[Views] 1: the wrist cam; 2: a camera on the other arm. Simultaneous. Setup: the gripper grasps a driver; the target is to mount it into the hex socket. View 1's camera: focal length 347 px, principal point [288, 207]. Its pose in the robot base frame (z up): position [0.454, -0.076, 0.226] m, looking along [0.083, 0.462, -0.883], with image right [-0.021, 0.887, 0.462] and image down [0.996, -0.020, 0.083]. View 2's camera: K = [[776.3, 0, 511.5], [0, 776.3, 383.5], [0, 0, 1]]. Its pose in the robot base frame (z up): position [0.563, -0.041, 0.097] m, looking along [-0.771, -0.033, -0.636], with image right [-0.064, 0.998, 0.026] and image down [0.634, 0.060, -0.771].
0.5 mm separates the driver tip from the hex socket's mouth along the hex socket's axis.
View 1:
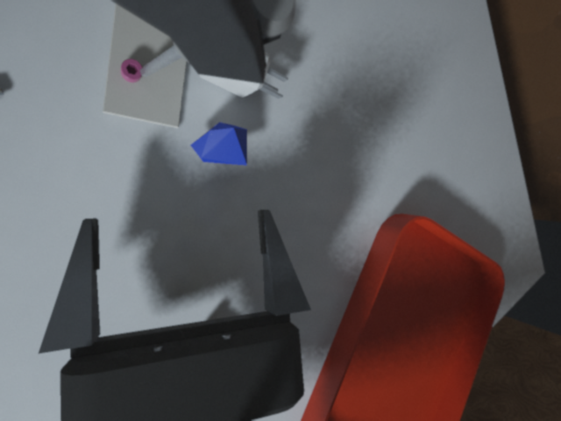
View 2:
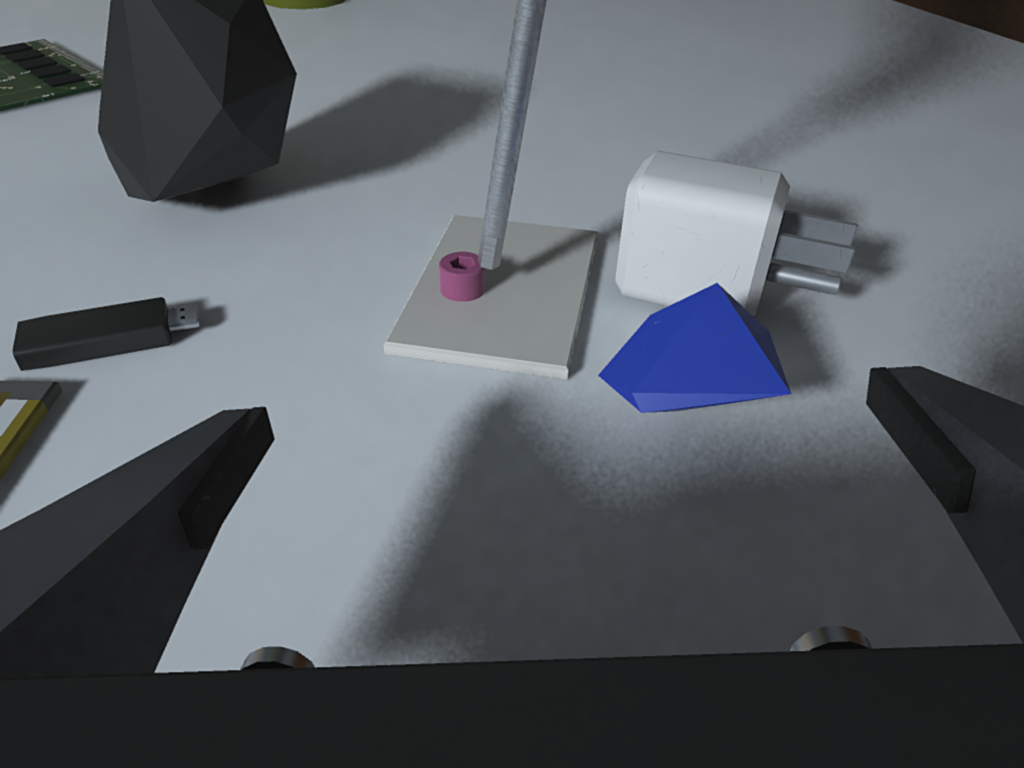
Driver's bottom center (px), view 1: [144, 72]
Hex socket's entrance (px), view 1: [132, 69]
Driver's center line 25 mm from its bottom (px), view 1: [155, 65]
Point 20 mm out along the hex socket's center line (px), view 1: [134, 59]
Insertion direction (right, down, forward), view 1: [-0.46, -0.08, 0.88]
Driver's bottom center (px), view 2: [488, 264]
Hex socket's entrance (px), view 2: [462, 262]
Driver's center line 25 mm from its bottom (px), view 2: [502, 177]
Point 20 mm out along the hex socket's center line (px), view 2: [461, 190]
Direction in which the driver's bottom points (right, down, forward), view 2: [-0.15, 0.70, 0.70]
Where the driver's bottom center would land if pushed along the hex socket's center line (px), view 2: [488, 265]
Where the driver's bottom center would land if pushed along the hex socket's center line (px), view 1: [144, 72]
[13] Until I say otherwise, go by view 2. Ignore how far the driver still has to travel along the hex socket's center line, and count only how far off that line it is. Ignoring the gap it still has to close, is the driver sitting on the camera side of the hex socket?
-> Yes
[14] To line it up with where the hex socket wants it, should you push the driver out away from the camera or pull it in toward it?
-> Push out
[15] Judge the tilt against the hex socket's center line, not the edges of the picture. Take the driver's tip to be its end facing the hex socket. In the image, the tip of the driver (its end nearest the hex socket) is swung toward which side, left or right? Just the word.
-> left
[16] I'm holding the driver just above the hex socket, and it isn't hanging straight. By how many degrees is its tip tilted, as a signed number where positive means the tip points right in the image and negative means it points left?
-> -7°
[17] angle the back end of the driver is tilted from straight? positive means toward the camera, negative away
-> +6°
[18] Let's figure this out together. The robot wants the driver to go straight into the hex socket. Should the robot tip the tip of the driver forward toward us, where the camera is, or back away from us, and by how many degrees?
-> Forward toward us, 6 degrees.
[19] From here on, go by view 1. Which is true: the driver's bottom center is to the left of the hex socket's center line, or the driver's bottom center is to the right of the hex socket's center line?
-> Right
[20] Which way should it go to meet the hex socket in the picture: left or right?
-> Left
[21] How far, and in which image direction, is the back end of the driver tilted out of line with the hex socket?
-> 9° to the right
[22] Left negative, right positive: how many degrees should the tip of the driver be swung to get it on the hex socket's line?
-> 9°
